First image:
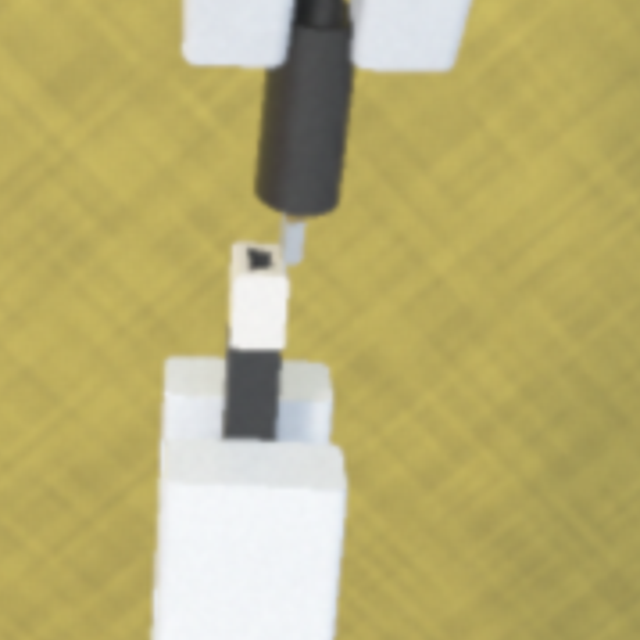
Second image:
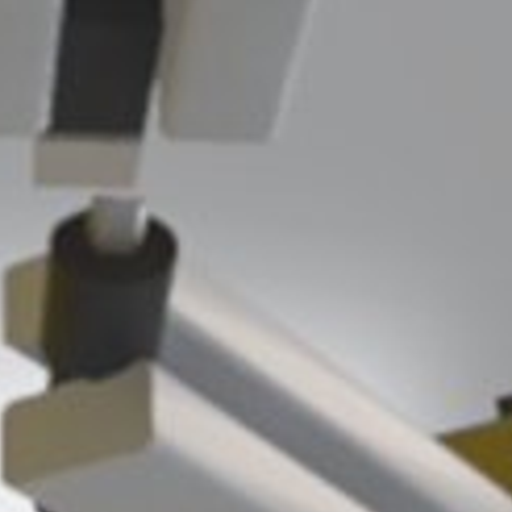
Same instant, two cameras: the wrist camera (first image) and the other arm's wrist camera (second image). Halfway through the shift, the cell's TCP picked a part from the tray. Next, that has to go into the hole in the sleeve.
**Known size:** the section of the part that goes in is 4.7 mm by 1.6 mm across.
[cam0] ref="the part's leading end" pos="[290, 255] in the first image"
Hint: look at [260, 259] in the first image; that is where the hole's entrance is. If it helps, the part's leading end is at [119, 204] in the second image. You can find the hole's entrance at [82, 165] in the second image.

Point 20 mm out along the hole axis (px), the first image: [273, 53]
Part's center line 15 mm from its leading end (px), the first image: [306, 100]
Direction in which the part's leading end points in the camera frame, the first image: [-0.06, 0.91, 0.40]
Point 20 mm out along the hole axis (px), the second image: [64, 285]
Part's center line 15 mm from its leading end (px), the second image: [106, 298]
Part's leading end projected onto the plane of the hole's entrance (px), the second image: [121, 192]
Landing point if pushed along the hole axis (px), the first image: [288, 274]
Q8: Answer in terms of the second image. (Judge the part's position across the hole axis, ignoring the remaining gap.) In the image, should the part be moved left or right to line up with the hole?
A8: Left
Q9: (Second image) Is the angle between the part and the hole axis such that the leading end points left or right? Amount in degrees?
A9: Left, 1 deg
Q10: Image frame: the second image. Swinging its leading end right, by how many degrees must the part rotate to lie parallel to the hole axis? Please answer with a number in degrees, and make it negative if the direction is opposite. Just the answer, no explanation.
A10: 1
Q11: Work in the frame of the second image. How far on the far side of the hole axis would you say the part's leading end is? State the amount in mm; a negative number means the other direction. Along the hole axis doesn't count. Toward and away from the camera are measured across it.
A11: -2.0
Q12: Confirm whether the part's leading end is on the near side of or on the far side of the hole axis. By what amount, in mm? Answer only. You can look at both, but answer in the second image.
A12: Near side, 2.0 mm
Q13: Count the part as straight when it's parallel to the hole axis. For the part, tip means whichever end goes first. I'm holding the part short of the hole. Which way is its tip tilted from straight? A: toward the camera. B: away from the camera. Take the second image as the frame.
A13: B
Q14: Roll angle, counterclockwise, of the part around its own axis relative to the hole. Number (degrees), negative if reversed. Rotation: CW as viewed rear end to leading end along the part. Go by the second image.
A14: 2
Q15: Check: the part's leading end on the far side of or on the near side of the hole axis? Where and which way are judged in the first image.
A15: Near side
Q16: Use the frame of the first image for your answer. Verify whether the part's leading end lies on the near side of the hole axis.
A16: Yes
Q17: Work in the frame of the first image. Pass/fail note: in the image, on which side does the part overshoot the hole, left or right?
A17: Right
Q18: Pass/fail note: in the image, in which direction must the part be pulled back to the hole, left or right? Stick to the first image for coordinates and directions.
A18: Left
